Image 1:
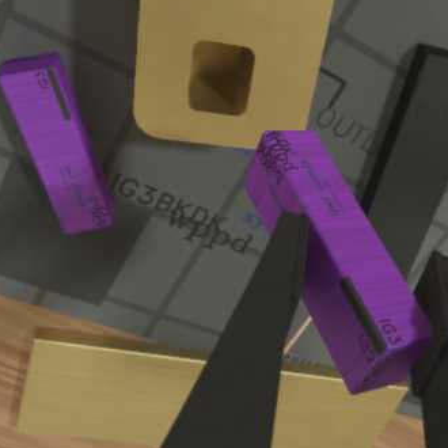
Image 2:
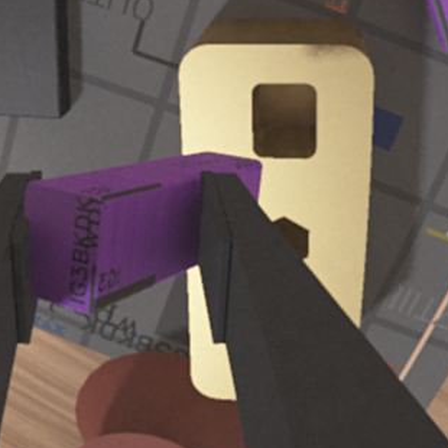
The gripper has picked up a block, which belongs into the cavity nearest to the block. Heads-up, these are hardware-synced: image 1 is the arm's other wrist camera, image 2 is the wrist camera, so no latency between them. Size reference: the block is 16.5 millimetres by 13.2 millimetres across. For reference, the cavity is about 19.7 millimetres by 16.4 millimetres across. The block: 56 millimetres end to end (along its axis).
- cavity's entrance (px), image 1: (220, 79)
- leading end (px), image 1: (278, 158)
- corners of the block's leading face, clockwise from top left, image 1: (263, 129), (316, 129), (291, 183), (241, 185)
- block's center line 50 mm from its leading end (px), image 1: (380, 341)
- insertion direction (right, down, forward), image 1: [-0.21, -0.62, 0.76]
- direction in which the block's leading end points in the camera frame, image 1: [-0.43, -0.78, 0.46]
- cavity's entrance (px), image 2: (284, 121)
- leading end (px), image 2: (228, 196)
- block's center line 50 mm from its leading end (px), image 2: (83, 240)
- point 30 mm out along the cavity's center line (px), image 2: (278, 163)
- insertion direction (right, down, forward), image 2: [0.24, -0.40, 0.88]
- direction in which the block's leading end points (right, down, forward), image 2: [0.53, -0.14, 0.84]
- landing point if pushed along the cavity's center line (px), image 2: (248, 126)
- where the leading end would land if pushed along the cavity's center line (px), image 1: (254, 78)

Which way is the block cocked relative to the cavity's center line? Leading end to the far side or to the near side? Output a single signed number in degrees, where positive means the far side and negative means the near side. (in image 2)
11

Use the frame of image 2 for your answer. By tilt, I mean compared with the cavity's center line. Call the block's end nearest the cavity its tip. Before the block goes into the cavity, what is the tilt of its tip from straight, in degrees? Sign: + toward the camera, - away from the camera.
-11°

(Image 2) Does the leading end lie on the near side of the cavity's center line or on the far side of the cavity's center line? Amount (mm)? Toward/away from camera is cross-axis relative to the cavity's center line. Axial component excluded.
far side, 3 mm

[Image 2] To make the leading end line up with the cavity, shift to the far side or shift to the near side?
near side

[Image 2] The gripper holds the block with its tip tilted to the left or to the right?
The tip is tilted to the right.

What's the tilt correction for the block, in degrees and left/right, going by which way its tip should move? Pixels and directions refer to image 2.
20° left

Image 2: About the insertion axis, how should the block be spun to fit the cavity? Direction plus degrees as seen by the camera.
CCW 4°

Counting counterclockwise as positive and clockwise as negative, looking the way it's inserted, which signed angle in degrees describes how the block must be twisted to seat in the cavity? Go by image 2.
4°
